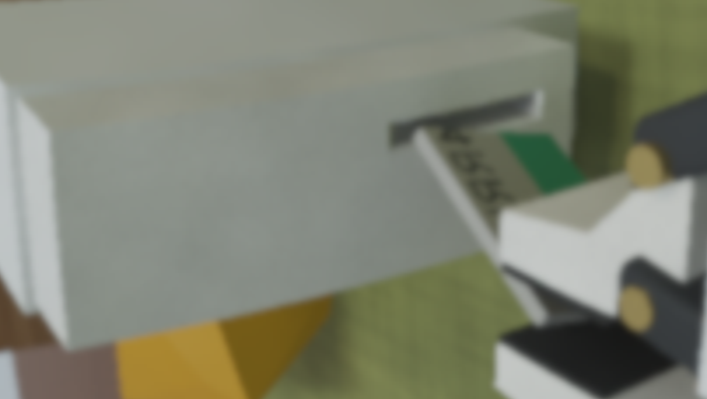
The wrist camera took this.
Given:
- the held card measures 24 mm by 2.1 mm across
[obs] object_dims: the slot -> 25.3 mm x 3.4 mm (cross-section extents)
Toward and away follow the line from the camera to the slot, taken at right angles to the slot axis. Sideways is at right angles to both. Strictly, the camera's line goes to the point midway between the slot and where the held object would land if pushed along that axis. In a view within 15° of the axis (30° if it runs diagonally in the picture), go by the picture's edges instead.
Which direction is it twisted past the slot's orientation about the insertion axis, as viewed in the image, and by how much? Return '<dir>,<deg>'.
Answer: clockwise,15
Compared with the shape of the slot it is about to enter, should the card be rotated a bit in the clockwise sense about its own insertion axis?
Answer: No
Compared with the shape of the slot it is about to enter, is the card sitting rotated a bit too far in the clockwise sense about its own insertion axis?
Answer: Yes
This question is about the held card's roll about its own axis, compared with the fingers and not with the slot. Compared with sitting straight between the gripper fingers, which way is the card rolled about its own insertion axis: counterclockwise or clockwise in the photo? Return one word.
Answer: clockwise
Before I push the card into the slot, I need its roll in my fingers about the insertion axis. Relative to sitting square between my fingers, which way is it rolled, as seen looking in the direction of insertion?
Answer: Clockwise
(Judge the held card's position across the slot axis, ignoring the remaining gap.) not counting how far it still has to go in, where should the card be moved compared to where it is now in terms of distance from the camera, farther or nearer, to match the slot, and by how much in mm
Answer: farther, 1.7 mm
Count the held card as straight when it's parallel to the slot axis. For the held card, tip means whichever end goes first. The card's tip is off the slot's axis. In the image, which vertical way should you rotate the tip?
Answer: Down
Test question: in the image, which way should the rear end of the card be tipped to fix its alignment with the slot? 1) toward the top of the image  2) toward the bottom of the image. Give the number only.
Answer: 1
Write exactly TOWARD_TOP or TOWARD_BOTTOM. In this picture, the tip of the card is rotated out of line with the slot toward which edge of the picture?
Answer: TOWARD_TOP
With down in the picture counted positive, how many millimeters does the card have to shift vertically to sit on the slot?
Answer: -0.9 mm
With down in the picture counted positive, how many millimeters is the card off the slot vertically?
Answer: 0.9 mm
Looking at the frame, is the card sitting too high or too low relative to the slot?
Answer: Too low
